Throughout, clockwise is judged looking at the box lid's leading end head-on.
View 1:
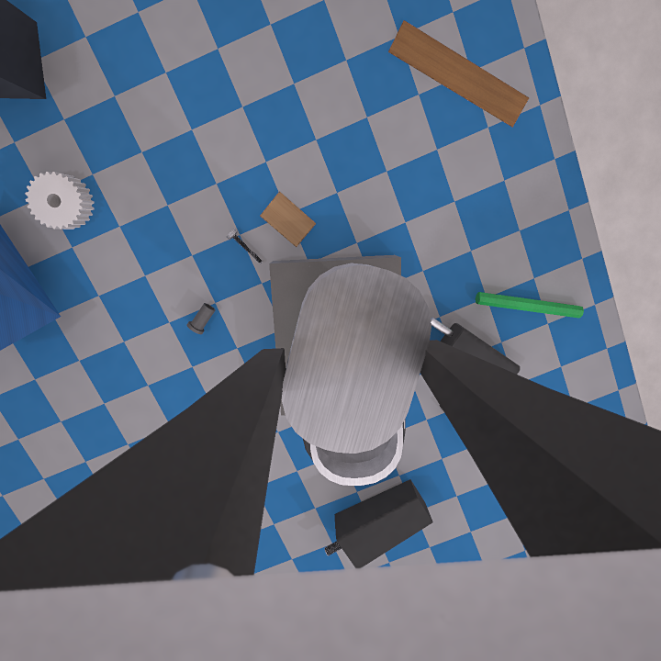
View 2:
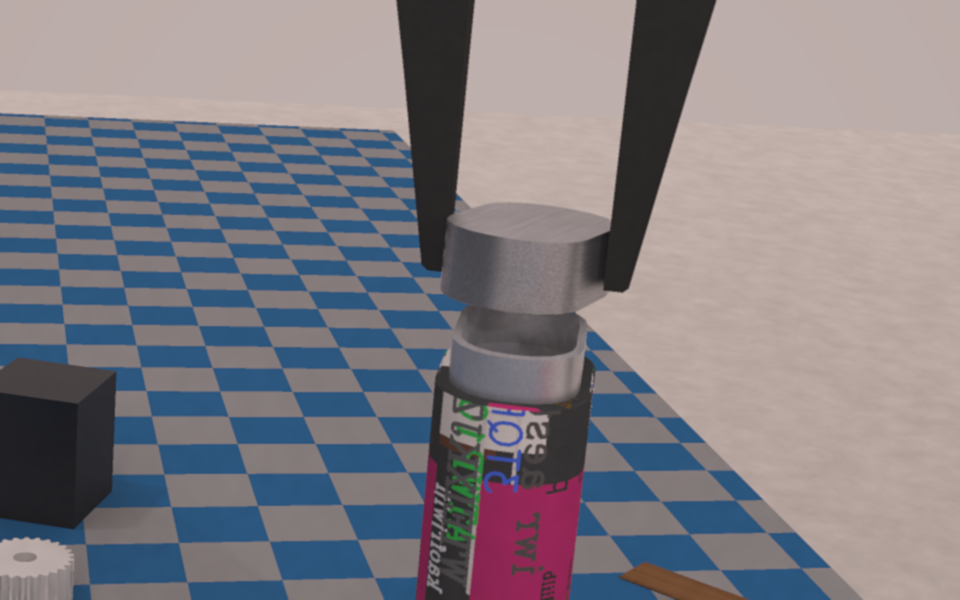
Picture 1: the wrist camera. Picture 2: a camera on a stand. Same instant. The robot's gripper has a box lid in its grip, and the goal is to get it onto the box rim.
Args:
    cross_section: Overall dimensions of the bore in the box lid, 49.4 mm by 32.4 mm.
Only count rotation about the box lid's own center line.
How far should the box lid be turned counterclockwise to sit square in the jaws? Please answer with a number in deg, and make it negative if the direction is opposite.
-17
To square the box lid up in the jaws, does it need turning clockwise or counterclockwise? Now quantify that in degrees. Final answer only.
clockwise, 17°
